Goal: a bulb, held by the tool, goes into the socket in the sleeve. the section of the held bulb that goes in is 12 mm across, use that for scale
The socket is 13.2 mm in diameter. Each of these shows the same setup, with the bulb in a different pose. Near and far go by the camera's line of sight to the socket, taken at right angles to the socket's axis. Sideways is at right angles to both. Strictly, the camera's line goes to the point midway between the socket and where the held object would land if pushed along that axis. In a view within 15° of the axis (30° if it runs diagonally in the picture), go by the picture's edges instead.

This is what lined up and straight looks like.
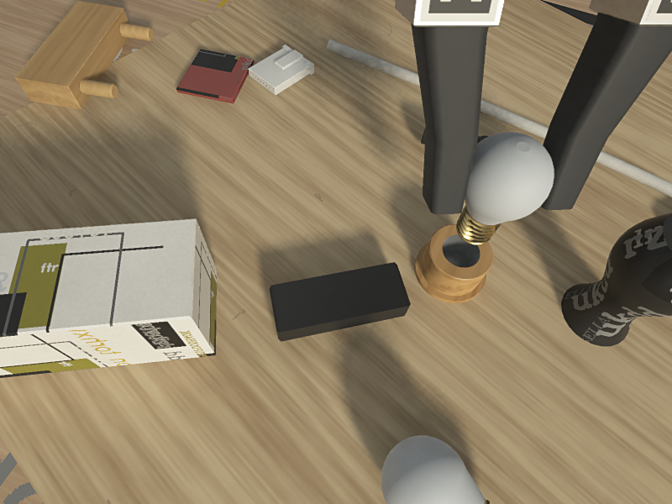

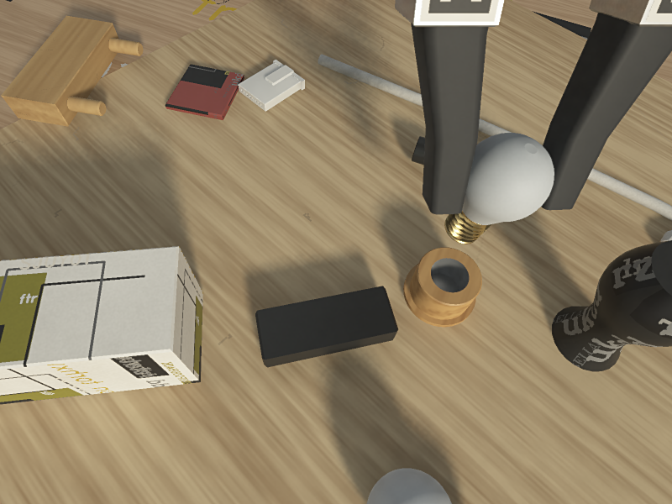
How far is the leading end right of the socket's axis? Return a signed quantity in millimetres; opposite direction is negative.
-4.3

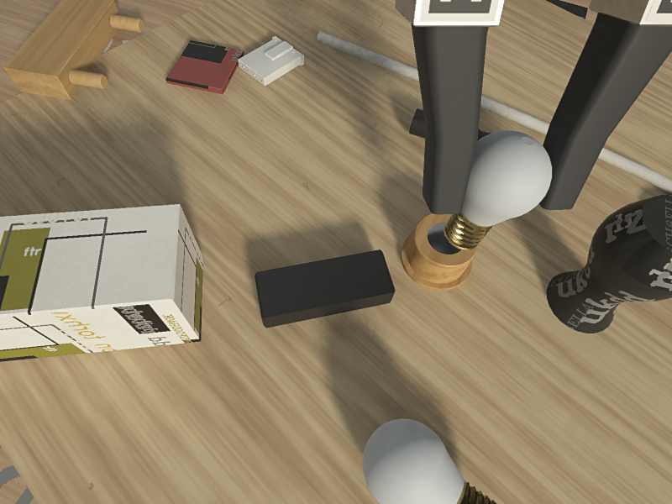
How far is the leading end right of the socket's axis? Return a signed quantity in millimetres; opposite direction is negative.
3.8

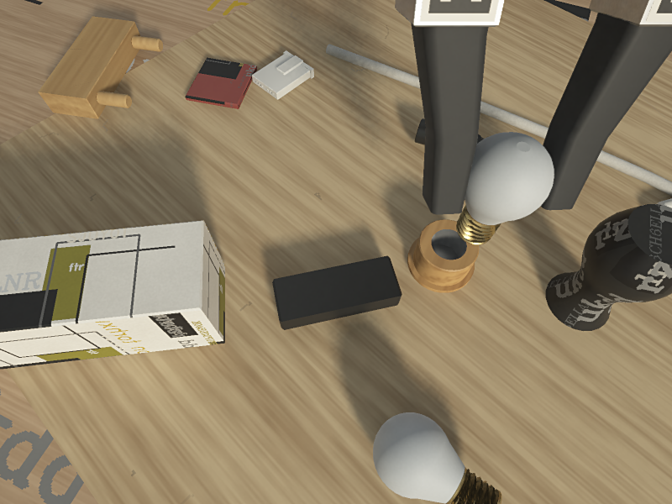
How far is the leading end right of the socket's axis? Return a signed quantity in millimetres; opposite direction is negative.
5.2

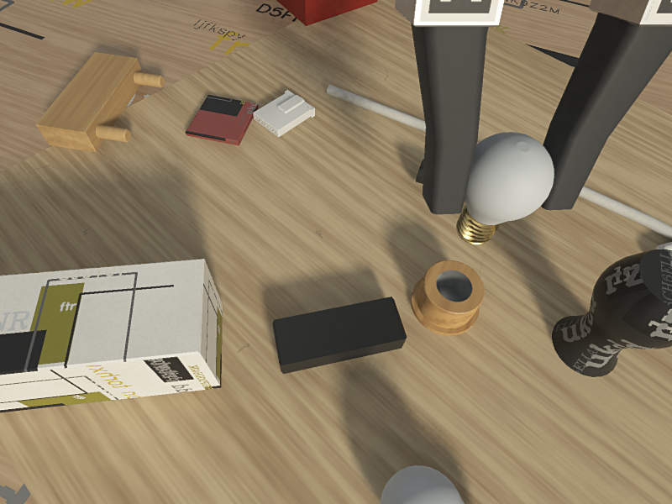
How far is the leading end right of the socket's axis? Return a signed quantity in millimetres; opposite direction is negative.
-3.1

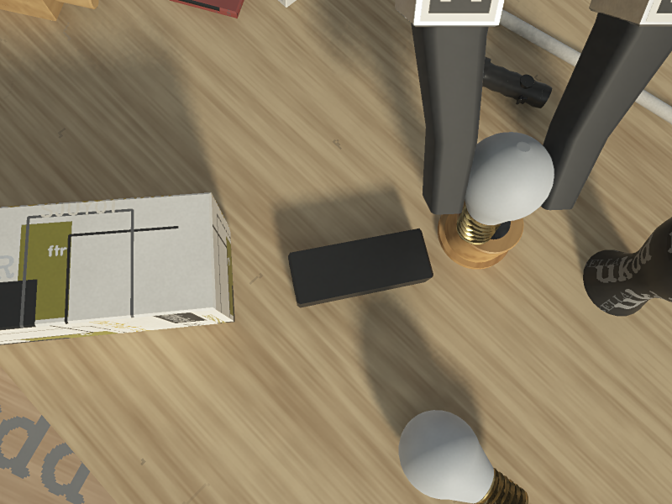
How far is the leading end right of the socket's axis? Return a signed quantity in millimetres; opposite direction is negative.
-6.8

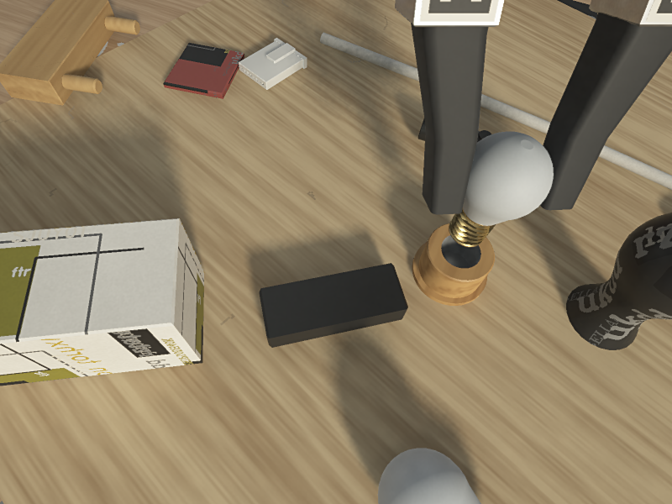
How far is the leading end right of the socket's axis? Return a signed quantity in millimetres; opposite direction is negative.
-1.7

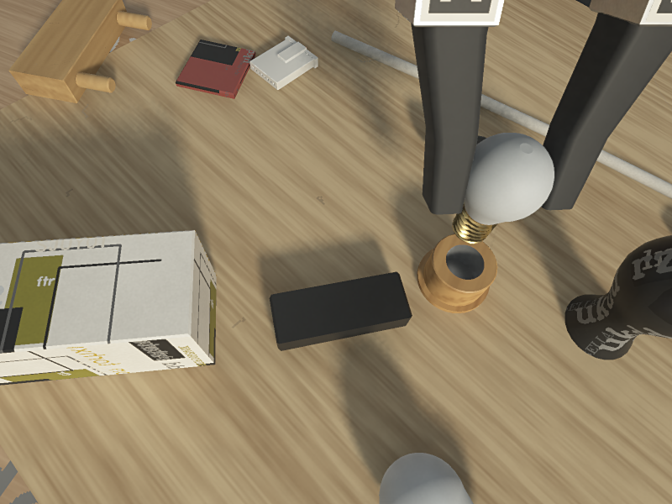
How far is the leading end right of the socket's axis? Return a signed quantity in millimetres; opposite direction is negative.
-4.9
